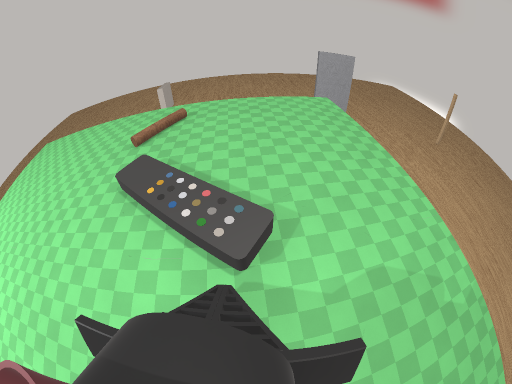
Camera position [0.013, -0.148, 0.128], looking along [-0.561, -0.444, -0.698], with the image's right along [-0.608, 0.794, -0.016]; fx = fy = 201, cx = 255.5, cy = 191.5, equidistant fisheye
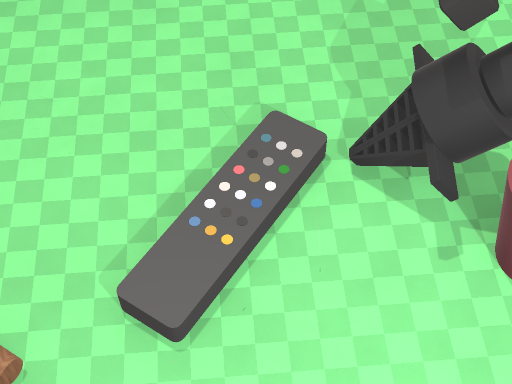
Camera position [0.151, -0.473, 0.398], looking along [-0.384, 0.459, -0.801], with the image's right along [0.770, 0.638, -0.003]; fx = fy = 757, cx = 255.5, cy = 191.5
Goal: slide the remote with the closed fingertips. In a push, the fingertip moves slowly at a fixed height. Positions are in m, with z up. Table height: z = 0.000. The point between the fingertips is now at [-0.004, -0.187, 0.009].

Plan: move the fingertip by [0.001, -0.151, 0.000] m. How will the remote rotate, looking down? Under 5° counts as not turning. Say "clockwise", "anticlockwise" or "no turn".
no turn

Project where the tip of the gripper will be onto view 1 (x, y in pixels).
[122, 189]

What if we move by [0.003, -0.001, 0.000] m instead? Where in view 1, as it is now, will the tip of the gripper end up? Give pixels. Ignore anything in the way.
[219, 293]
